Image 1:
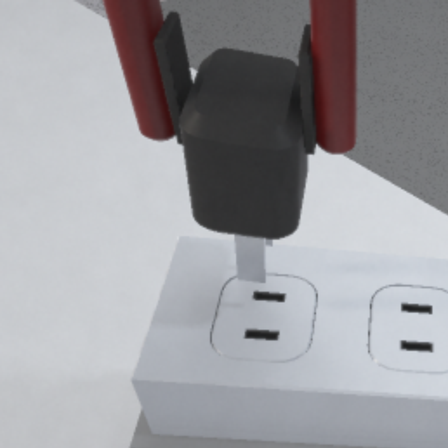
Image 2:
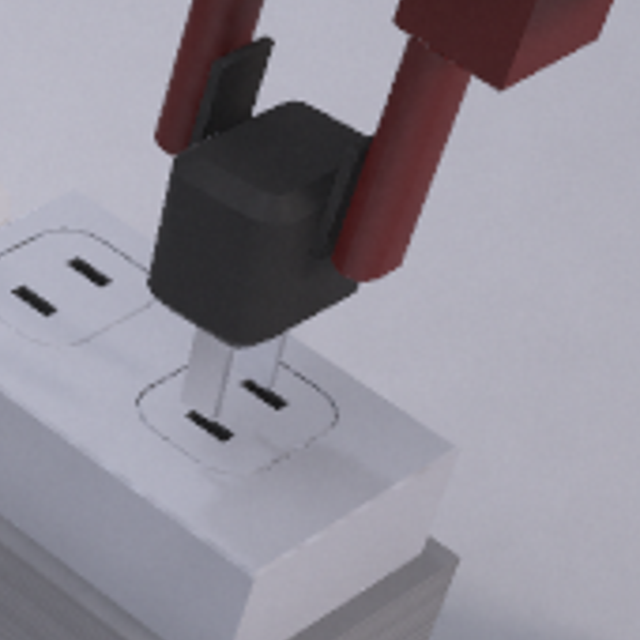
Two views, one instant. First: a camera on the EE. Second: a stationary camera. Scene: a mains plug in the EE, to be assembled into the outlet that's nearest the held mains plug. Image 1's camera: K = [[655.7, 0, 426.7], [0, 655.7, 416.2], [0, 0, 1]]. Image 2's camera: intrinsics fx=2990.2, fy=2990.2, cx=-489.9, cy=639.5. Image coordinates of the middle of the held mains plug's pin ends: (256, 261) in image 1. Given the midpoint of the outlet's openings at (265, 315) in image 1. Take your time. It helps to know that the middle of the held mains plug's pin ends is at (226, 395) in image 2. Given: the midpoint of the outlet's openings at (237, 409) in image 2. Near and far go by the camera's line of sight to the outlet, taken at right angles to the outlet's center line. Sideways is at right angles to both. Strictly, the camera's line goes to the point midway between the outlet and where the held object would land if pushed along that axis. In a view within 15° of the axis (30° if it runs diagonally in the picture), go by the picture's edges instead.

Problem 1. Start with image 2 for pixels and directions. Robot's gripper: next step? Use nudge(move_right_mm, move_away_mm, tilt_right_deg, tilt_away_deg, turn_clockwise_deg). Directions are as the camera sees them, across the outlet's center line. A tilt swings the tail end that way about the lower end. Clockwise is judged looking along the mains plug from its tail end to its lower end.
nudge(2.1, 8.8, 3, -3, 0)
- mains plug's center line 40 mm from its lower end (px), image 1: (249, 102)
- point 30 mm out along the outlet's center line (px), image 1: (253, 211)
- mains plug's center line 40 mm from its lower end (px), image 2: (281, 166)
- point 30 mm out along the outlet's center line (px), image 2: (284, 253)
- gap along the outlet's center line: 8.9 mm
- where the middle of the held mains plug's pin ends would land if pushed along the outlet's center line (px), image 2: (213, 440)
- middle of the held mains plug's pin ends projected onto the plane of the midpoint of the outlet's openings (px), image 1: (259, 289)
